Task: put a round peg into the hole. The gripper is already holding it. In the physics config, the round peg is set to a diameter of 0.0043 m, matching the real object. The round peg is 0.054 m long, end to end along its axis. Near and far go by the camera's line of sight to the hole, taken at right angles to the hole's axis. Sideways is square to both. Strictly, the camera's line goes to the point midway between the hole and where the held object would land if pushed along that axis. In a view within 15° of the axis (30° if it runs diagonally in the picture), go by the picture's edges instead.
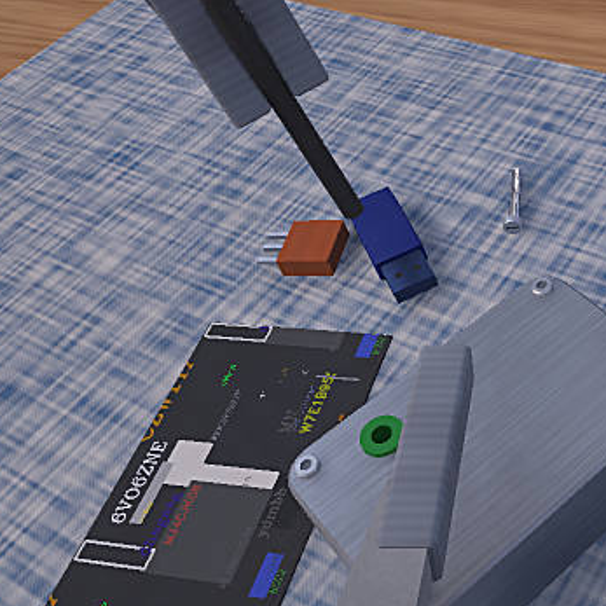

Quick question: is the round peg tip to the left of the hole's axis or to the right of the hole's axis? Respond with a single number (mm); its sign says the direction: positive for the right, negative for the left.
14.1
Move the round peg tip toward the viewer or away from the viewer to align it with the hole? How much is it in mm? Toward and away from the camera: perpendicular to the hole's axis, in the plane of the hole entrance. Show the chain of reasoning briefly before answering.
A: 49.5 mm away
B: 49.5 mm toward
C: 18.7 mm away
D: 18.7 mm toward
Leading end at (354, 211), hole at (381, 434)
Gap along the axis ≈ 42.8 mm
Pushed straight in, it lands at (412, 345)
Its miss has a component of 65.4 px away from the viewer
Scale that way ≈ 3.49 px/mm
Offset = 65.4 / 3.49 = 18.7 mm
Final answer: D
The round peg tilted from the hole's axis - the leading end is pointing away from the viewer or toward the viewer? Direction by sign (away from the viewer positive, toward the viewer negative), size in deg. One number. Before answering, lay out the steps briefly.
If it were straight, the round peg would be seen about 50° from end-on
It's seen about 49° from end-on
Its top leans 50 - 49 = 1° toward the viewer, so its leading end points away from the viewer
Final answer: 1
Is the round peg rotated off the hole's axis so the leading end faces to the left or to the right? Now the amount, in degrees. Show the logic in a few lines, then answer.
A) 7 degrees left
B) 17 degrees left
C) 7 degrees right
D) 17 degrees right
Leading end at (354, 211)
30 mm back along its center line: (282, 100)
If it were straight, that would be at (300, 88)
The difference has a component of 21.5 px to the left
At about 5.94 px/mm, that's 21.5 / 5.94 = 3.6 mm
Its top leans asin(3.6 / 30) = 7° that way, so its leading end points to the right
Final answer: C
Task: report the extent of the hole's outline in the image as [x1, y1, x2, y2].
[370, 424, 392, 443]
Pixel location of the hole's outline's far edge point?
(378, 426)
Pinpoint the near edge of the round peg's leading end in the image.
(357, 218)
